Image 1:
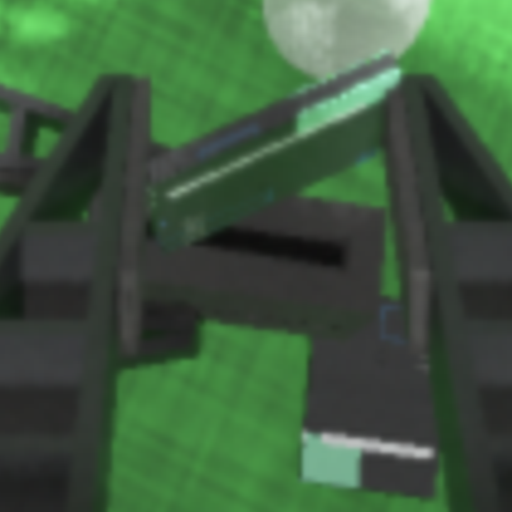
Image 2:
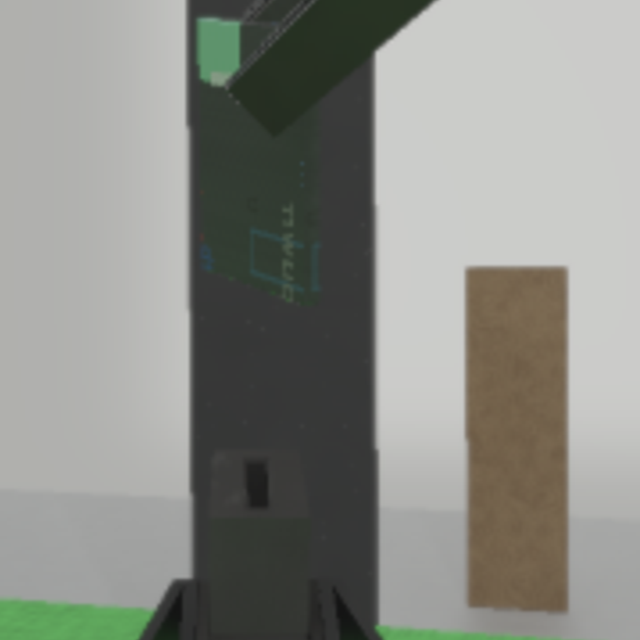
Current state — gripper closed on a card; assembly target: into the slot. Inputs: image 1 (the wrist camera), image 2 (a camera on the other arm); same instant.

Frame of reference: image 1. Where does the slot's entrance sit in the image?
[238, 238]
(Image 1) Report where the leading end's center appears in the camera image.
[267, 195]
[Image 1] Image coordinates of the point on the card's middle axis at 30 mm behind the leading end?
[272, 121]
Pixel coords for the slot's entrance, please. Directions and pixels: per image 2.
[257, 480]
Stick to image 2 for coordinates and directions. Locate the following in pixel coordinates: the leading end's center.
[257, 285]
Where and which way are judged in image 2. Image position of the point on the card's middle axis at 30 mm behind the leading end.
[256, 40]
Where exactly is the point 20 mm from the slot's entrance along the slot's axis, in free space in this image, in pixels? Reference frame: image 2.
[257, 322]
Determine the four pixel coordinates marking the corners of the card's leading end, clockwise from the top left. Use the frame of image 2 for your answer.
[202, 268], [215, 266], [319, 304], [304, 306]
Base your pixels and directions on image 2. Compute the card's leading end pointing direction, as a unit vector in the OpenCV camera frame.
[0.01, 0.98, 0.22]
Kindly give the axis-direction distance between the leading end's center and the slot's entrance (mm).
24.6 mm
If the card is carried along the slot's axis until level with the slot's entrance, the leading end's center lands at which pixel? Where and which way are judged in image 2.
[257, 480]
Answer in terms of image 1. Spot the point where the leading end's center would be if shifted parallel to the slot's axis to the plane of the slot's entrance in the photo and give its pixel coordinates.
[238, 239]
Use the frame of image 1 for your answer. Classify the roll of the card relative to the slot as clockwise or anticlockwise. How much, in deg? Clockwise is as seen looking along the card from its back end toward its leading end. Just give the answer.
anticlockwise, 31°
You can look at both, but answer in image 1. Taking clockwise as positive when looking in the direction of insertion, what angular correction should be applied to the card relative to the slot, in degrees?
31°
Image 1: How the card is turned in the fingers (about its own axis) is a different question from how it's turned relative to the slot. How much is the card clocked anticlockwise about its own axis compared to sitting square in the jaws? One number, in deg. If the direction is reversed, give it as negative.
24
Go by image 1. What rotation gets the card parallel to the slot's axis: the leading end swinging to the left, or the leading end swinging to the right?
left
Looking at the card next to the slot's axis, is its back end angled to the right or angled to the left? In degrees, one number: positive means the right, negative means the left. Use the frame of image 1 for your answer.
-7
